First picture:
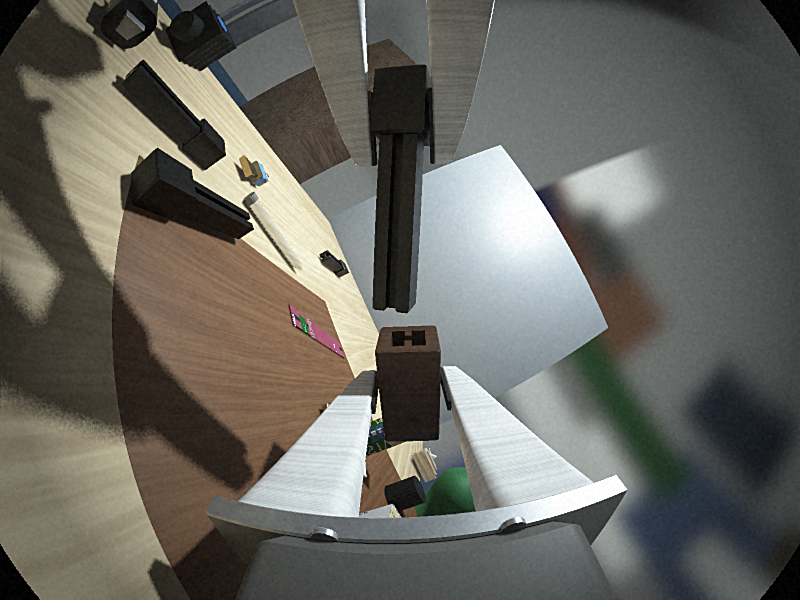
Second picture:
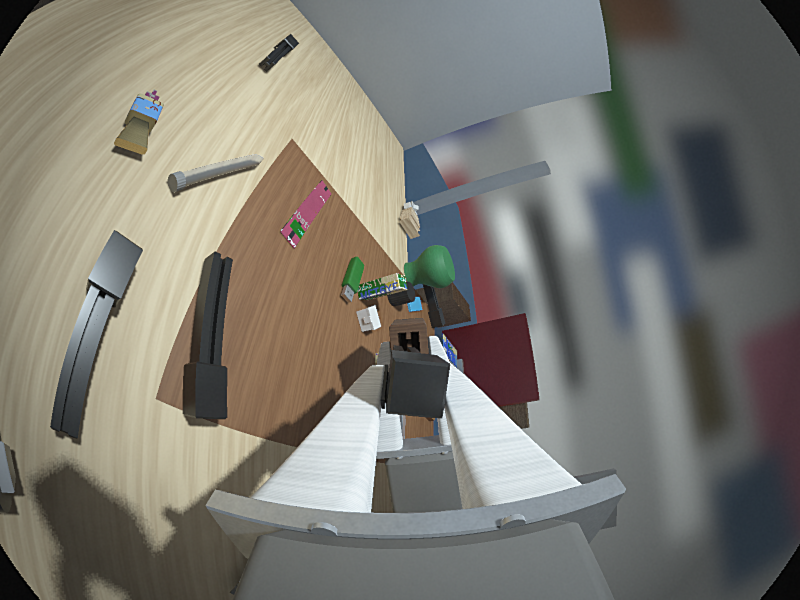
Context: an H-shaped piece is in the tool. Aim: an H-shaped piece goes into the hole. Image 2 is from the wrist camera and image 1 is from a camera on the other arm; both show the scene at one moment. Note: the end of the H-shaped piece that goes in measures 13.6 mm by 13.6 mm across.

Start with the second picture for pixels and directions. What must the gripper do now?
Tilt the H-shaped piece's rear end 5° to the left and 5° toward the bottom of the picture, pivoting on its tip. Turn it 12° anticlockwise, as seen from its rear end. Move the H-shaped piece 3.7 mm to the right and 6.6 mm toward the top of the picture. Then push it straight in.
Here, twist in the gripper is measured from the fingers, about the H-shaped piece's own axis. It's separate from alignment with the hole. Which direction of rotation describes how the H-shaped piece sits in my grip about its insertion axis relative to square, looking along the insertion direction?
Clockwise
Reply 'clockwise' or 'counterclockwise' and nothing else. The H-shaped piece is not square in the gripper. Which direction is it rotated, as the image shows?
clockwise
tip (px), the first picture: (395, 307)
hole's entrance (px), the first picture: (408, 337)
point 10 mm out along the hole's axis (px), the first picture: (406, 315)
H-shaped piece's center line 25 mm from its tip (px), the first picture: (397, 241)
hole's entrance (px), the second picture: (409, 342)
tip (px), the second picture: (402, 356)
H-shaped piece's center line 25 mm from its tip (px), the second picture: (405, 362)
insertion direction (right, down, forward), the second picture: [0.05, -0.01, 1.00]
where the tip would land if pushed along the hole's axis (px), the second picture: (403, 352)
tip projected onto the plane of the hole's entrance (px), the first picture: (397, 345)
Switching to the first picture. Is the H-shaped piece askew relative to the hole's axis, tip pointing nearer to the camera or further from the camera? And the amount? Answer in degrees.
nearer, 4°
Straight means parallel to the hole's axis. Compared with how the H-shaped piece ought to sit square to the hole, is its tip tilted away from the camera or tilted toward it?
Toward it
